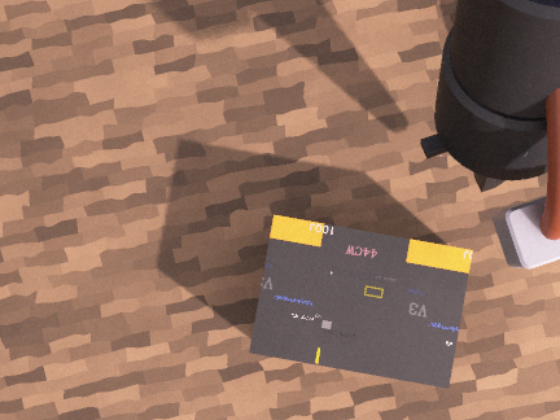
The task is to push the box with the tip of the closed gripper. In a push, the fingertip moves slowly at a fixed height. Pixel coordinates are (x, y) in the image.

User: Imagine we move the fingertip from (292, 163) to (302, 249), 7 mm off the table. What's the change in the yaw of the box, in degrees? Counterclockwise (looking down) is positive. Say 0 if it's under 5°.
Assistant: 14
